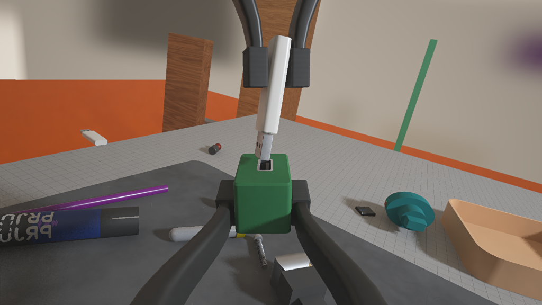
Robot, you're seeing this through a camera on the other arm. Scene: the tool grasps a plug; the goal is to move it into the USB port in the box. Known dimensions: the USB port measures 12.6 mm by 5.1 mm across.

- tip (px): [261, 158]
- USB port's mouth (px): [265, 164]
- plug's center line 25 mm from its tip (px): [270, 103]
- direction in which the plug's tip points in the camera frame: [-0.15, 0.98, 0.13]
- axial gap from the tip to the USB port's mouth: 3.3 mm
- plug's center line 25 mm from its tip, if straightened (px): [261, 103]
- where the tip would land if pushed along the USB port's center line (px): [261, 164]
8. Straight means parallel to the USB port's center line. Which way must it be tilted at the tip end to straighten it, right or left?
right
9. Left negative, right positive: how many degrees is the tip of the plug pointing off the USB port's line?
-9°
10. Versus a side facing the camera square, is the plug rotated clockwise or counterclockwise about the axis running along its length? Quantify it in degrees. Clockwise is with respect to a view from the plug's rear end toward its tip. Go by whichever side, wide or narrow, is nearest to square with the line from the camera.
14° counterclockwise
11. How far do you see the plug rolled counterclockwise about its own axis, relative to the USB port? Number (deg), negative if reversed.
13
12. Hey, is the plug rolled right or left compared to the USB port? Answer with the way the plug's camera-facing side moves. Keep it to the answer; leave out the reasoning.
right
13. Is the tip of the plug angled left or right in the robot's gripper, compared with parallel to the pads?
left
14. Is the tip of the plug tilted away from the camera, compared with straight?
No
